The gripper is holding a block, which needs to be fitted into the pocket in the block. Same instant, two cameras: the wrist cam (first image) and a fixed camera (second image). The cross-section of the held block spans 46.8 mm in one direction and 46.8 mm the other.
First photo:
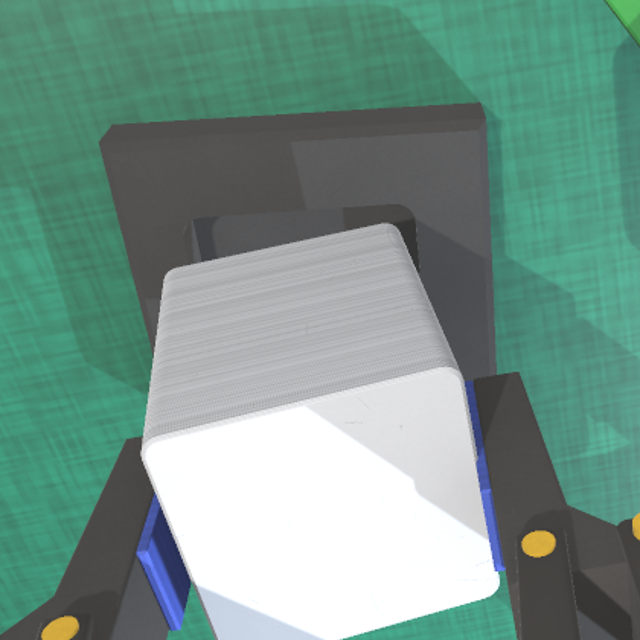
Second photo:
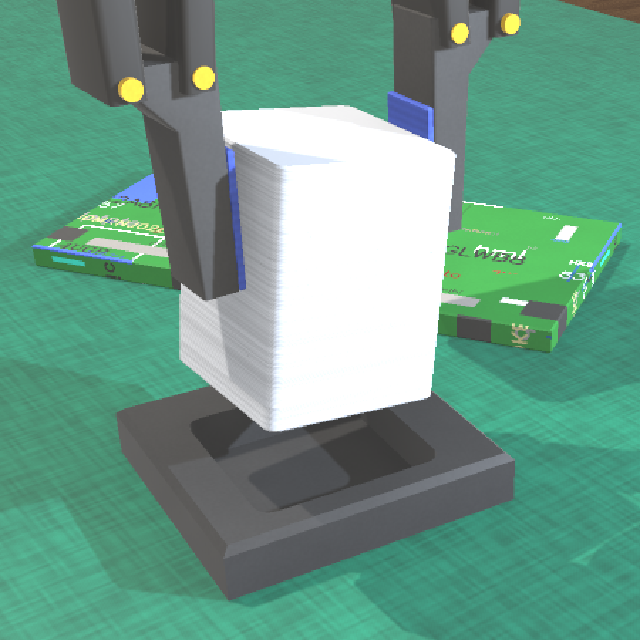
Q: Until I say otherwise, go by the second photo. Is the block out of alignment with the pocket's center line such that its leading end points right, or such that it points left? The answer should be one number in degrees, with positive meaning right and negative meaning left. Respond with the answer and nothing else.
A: -6

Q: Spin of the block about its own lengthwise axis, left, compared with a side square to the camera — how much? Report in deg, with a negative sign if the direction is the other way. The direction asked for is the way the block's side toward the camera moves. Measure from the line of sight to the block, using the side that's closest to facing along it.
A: -32

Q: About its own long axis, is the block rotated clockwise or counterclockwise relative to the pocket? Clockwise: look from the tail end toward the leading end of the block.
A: Counterclockwise

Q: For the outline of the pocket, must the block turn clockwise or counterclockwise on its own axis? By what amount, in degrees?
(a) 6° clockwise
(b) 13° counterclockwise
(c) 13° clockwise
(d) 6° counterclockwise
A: a

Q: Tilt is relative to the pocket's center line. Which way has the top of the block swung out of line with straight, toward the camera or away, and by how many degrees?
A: Away from the camera, 4°

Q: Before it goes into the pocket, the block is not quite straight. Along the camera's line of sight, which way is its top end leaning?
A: Away from the camera
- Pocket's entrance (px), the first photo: (313, 313)
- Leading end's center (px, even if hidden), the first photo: (308, 346)
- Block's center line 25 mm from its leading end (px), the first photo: (318, 407)
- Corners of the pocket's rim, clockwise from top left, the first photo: (179, 219), (414, 202), (430, 395), (222, 413)
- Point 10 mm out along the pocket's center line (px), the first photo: (311, 334)
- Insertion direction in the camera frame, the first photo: [-0.13, -0.51, 0.85]
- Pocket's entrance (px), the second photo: (310, 439)
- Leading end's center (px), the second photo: (304, 377)
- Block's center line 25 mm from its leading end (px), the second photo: (310, 283)
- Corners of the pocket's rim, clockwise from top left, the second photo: (183, 422), (352, 375), (442, 457), (260, 516)
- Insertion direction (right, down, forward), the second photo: [-0.02, 0.86, 0.52]
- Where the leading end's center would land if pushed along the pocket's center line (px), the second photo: (308, 437)
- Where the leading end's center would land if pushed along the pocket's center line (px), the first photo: (313, 308)
